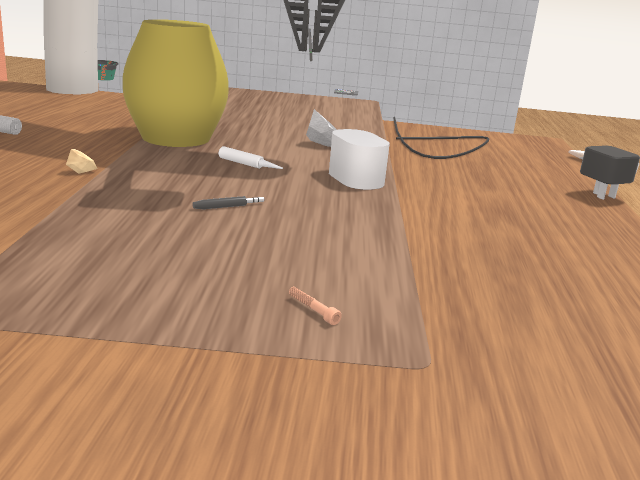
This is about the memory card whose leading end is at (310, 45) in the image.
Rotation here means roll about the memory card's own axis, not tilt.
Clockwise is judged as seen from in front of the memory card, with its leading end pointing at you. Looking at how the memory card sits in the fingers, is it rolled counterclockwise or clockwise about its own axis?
counterclockwise
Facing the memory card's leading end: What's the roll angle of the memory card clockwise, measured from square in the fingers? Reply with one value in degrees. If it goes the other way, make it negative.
-8.2
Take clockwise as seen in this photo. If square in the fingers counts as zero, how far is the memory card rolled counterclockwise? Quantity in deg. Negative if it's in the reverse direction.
8.2
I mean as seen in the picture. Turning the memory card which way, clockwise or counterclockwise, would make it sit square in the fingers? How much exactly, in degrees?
8.2° clockwise
